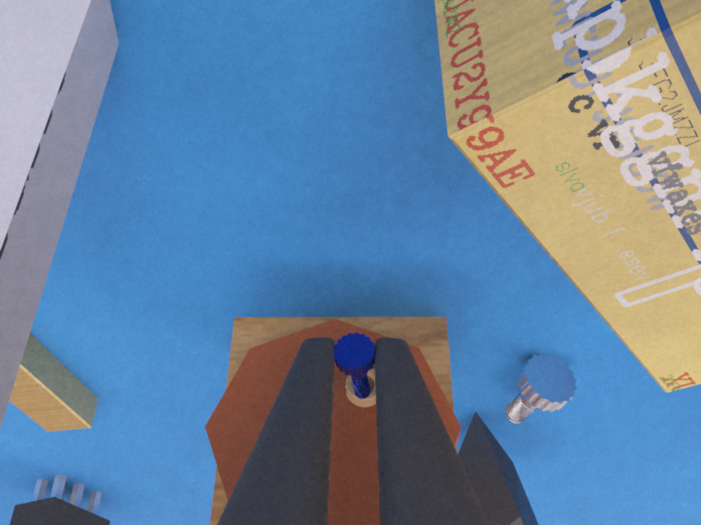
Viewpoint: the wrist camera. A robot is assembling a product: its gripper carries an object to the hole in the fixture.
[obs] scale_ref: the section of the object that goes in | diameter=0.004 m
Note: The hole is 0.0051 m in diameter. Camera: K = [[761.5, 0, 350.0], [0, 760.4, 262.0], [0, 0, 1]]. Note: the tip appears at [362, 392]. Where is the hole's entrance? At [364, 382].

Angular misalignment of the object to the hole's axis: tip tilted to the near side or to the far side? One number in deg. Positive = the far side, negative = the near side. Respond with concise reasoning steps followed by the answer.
Tip at [362, 392]
20 mm back along its center line: [354, 351]
If it were straight, that would be at [362, 351]
The difference has a component of 0.2 px to the far side
At about 3.84 px/mm, that's 0.2 / 3.84 = 0.1 mm
Its rear end leans asin(0.1 / 20) = 0° that way
Final answer: 0
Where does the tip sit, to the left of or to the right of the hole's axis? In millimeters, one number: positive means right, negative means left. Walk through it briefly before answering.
Tip at [362, 392], hole at [364, 382]
Gap along the axis ≈ 3.2 mm
Pushed straight in, it lands at [362, 398]
Its miss has a component of 2.0 px left
Scale that way ≈ 3.97 px/mm
Offset = 2.0 / 3.97 = 0.5 mm
Final answer: -0.5
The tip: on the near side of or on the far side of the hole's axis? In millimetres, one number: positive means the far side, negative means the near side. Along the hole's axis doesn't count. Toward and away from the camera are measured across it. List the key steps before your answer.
Tip at [362, 392], hole at [364, 382]
Gap along the axis ≈ 3.2 mm
Pushed straight in, it lands at [362, 398]
Its miss has a component of 15.4 px to the near side
Scale that way ≈ 3.57 px/mm
Offset = 15.4 / 3.57 = 4.3 mm
Final answer: -4.3
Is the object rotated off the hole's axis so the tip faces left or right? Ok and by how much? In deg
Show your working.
Tip at [362, 392]
20 mm back along its center line: [354, 351]
If it were straight, that would be at [362, 351]
The difference has a component of 8.1 px left
At about 4.42 px/mm, that's 8.1 / 4.42 = 1.8 mm
Its rear end leans asin(1.8 / 20) = 5° that way, so its tip points right
Final answer: right, 5 degrees
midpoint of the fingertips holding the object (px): [354, 350]
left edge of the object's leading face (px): [354, 392]
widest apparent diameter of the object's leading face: 16 px
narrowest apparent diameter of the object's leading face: 14 px
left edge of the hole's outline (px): [354, 382]
